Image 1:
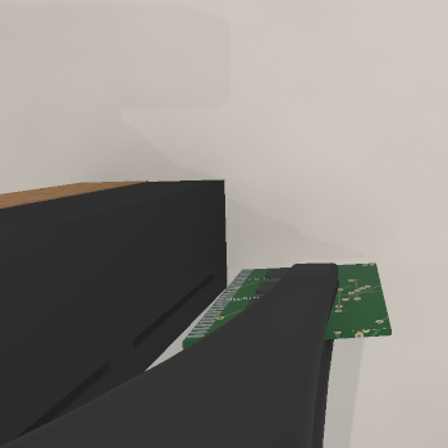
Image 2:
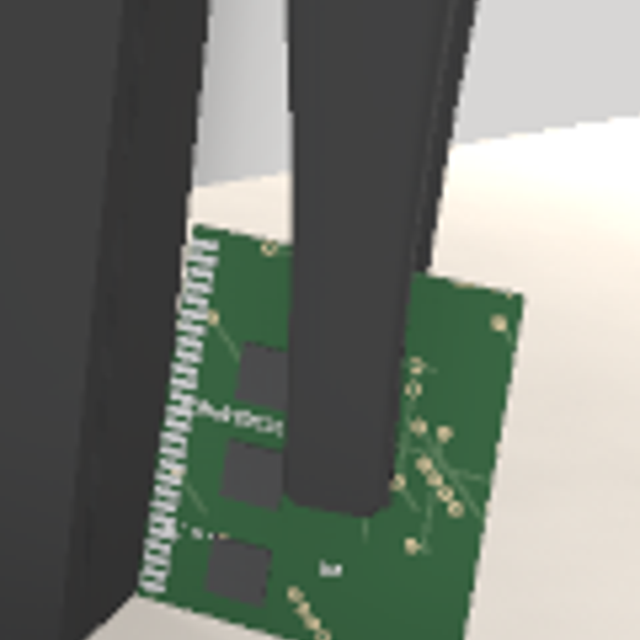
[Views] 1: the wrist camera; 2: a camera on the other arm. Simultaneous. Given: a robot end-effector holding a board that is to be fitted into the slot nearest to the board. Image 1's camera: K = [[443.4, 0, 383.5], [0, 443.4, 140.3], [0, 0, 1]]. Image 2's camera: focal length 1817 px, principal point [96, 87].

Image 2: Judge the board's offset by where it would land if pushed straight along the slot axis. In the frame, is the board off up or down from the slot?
up
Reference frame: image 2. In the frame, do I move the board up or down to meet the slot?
down
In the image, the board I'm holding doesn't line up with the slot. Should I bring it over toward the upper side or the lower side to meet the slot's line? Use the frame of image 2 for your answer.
lower
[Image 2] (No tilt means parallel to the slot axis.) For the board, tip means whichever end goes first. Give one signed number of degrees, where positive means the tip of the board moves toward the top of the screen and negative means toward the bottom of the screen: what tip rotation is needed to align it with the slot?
-3
